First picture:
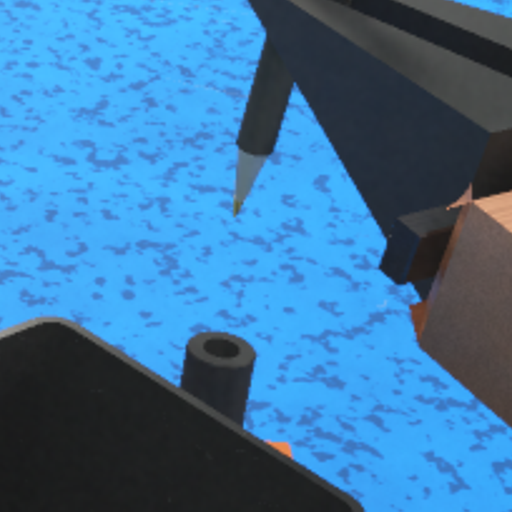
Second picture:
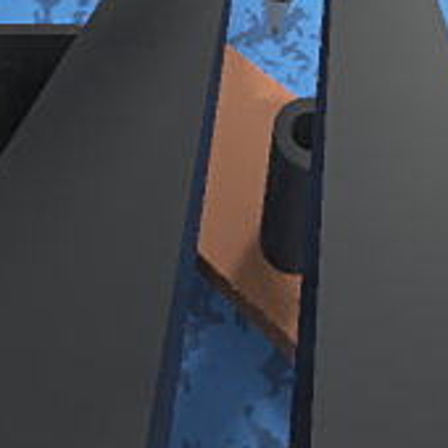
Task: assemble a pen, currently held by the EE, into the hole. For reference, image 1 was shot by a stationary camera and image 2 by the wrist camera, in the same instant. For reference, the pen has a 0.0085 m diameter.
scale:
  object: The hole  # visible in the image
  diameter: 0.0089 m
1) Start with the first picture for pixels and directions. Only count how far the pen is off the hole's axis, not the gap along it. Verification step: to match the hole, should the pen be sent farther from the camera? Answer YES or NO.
YES
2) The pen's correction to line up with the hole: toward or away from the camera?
Away
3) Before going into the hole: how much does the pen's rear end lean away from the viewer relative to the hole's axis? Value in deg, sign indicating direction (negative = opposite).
-6.0
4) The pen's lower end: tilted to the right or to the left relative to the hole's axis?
left
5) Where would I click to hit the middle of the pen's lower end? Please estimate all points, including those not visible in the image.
[234, 216]
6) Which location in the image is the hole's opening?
[221, 348]
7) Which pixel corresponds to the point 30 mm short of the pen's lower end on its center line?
[267, 101]
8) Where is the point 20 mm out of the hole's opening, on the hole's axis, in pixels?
[234, 275]
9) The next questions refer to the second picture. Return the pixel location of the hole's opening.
[311, 131]
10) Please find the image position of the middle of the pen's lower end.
[274, 34]
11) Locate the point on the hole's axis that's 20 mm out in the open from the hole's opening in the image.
[320, 75]
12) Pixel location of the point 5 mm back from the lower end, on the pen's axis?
[275, 20]
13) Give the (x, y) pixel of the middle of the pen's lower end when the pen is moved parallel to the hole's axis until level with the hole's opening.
[259, 158]
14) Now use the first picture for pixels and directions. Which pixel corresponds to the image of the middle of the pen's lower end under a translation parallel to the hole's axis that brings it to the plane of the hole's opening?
[206, 373]
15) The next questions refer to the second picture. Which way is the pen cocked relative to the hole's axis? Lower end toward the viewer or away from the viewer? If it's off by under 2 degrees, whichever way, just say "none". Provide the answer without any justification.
away
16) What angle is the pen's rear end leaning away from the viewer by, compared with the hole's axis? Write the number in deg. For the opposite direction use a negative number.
-8.0
